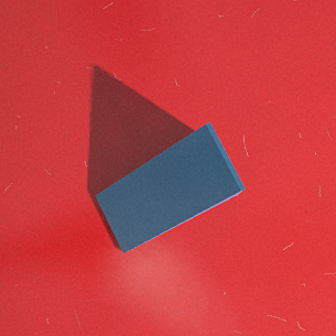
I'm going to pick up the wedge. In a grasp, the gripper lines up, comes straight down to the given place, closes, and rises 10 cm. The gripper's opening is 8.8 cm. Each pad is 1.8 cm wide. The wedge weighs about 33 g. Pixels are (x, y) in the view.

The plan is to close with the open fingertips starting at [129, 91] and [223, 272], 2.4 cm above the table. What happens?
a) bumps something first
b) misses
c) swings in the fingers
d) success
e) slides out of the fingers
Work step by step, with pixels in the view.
Way in: clear.
The fingers overlap it by 0.4 cm from their tips.
Width at the pads: 3.0 cm
Once gripped, the pads press on it head-on.
Weight: about 33 g
Center of mass: [181, 185], 0.4 cm horizontally from the middle of where it's gripped
The pads can hold that.
Answer: d
